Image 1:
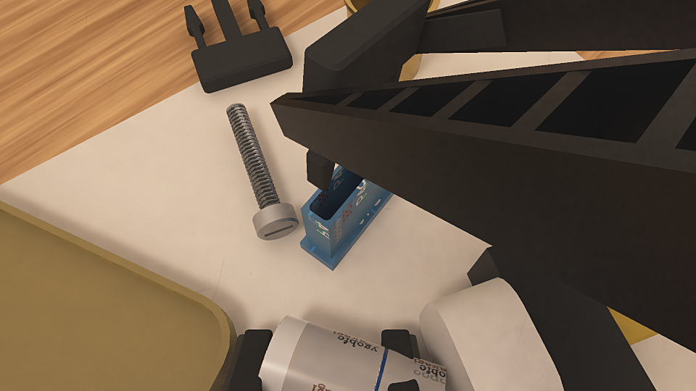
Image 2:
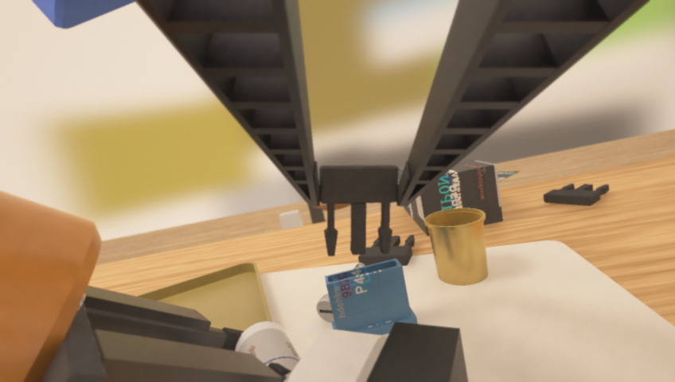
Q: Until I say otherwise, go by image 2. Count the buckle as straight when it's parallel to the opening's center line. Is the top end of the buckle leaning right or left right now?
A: Right

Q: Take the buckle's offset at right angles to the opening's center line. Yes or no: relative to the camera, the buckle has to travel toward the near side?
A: Yes

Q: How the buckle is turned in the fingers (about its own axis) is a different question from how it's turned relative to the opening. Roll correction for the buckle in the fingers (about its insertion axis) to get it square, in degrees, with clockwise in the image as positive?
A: 6.5°

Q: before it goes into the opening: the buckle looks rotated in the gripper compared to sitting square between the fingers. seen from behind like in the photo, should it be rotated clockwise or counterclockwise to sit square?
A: clockwise
